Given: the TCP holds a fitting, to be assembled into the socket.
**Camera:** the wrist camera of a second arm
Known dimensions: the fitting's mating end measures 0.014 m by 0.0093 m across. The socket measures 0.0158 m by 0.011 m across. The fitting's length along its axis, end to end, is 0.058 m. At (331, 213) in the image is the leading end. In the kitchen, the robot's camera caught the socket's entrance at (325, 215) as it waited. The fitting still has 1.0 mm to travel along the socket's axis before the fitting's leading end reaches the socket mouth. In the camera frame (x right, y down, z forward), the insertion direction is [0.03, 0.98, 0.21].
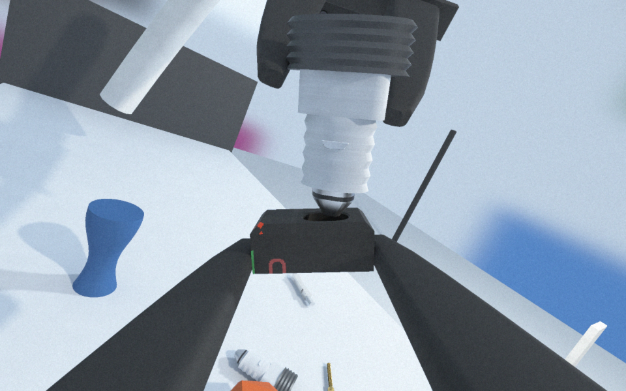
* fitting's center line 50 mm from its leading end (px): (347, 51)
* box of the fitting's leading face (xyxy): [322, 211, 339, 216]
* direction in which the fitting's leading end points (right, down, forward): [-0.07, 0.94, 0.34]
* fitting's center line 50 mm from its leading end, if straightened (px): (329, 55)
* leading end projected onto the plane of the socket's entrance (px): (331, 216)
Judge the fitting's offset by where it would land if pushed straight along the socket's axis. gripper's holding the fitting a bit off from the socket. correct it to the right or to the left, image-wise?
to the left
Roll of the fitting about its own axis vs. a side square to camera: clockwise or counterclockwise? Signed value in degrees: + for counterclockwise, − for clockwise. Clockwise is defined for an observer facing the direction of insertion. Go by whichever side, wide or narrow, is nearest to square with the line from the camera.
-8.8
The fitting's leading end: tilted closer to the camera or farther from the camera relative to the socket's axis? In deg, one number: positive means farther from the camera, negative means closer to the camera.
+7.6
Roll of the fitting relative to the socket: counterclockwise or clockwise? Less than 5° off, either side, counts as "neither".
clockwise
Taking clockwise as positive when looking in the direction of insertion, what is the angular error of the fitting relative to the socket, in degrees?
14.0°
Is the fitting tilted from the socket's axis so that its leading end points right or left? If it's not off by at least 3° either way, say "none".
left
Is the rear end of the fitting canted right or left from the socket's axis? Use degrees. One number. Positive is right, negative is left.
+5.8
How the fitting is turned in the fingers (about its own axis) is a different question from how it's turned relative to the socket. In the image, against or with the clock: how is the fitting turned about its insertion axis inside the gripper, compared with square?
with the clock
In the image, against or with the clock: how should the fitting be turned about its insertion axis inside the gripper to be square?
against the clock
